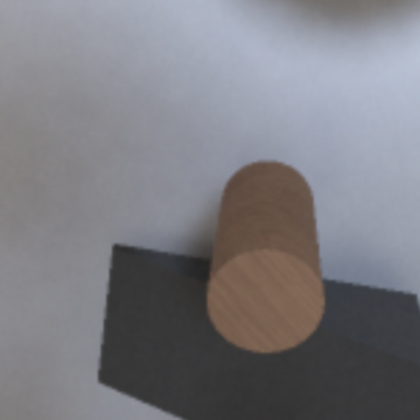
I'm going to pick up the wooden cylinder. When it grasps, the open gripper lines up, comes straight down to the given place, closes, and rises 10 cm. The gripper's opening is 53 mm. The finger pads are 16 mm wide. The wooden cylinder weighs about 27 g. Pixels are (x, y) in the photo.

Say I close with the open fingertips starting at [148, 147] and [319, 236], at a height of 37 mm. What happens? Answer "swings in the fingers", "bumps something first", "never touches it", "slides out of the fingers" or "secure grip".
bumps something first
